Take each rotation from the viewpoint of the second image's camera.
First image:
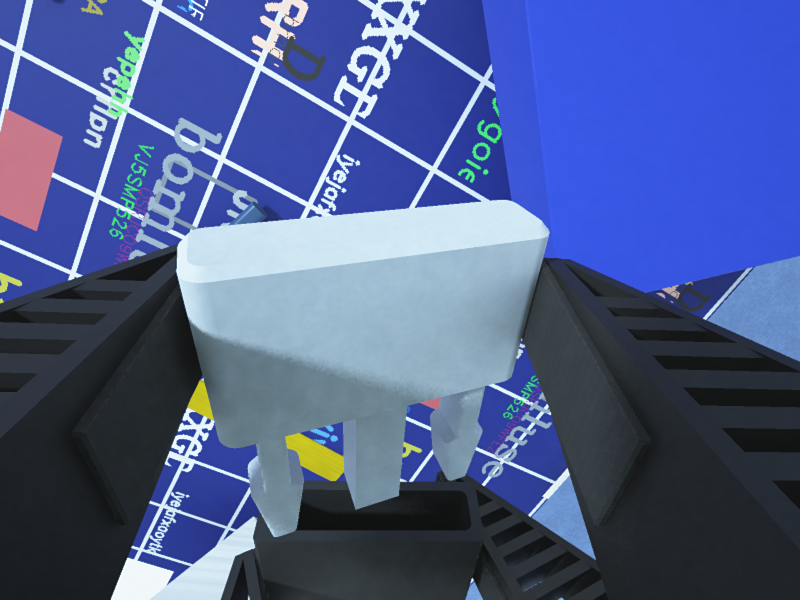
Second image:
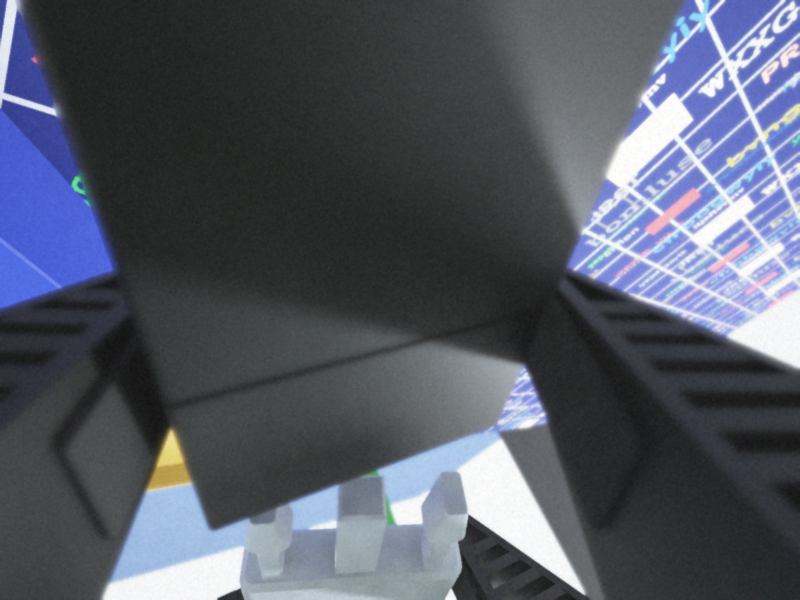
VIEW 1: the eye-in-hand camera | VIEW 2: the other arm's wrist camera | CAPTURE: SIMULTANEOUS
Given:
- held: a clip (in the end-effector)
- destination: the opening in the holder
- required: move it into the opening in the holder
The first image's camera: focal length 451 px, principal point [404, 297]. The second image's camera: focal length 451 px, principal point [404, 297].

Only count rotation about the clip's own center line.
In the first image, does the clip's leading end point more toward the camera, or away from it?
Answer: Away
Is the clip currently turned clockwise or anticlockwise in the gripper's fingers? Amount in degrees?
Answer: 20° clockwise
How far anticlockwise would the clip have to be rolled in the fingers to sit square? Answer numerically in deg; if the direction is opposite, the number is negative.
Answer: 20
